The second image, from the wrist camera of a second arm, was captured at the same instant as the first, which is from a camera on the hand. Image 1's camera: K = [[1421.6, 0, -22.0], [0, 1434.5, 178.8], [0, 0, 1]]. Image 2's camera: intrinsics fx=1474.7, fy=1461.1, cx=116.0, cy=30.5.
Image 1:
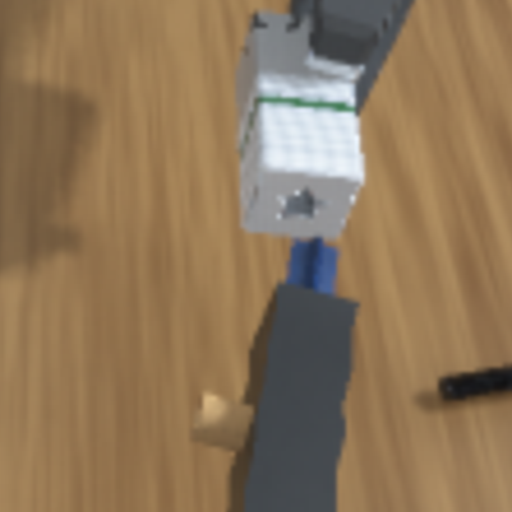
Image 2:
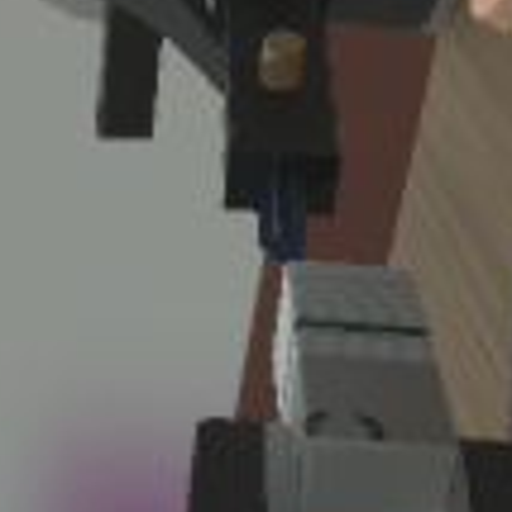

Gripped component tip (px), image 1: (313,248)
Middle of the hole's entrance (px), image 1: (301,205)
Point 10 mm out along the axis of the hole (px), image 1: (307,282)
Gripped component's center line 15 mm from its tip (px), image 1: (296,372)
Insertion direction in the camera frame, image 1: [0.09, -0.75, 0.66]
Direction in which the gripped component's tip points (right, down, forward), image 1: [0.26, -0.72, 0.64]
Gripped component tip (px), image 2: (284,249)
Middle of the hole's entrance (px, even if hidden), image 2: (342,313)
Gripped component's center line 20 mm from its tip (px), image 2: (277,120)
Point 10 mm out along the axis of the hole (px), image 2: (331,252)
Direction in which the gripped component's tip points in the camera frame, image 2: [-0.06, 0.55, -0.83]
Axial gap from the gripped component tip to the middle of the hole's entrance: 9.2 mm
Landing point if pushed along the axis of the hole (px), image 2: (291,305)
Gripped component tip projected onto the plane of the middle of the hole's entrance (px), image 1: (307,177)
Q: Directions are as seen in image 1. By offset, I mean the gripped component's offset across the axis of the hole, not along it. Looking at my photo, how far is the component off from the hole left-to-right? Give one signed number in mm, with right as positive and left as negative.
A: +0.9 mm
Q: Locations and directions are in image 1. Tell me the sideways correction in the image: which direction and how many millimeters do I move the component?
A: Left, 0.9 mm
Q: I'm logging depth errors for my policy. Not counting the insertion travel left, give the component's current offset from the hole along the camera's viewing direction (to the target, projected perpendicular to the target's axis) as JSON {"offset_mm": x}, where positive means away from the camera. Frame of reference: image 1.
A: {"offset_mm": -4.4}
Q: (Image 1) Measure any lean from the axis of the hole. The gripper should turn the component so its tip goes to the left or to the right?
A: So the tip goes to the left.
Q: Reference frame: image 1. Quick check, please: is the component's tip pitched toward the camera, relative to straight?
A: No
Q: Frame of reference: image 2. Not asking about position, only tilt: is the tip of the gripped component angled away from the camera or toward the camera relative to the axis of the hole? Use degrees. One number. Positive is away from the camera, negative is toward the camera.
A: +10
